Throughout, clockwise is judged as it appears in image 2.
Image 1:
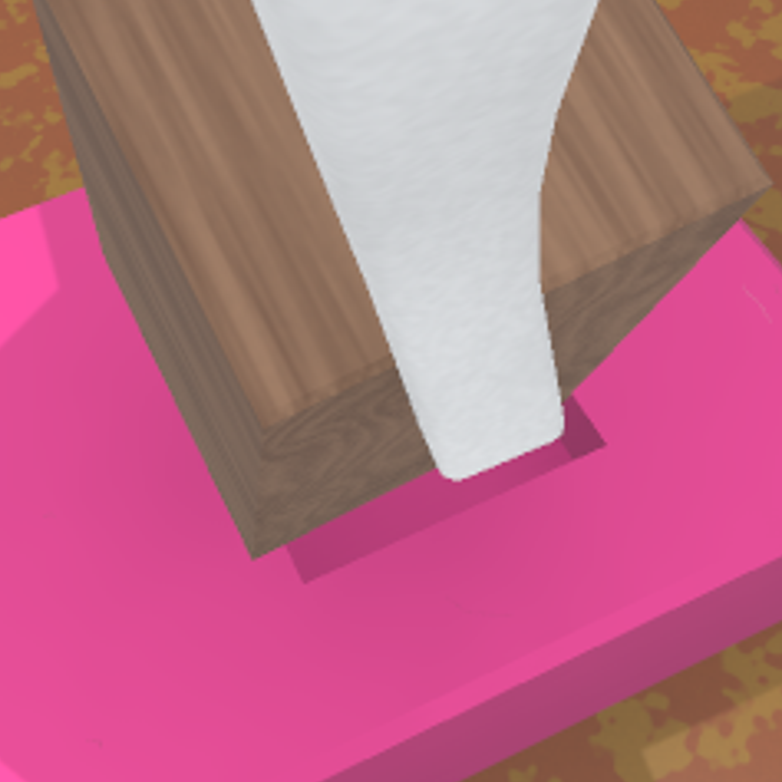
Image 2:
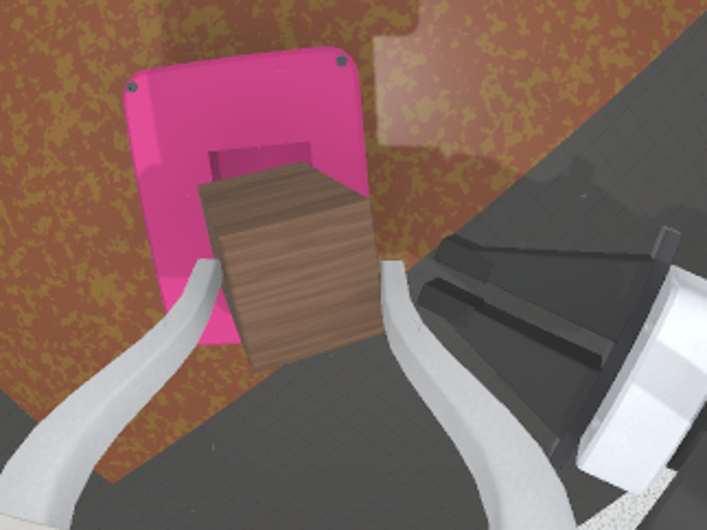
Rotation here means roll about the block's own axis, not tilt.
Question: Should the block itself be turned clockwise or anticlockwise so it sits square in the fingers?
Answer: Clockwise
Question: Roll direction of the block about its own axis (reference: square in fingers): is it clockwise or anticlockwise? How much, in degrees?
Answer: Anticlockwise, 9 degrees
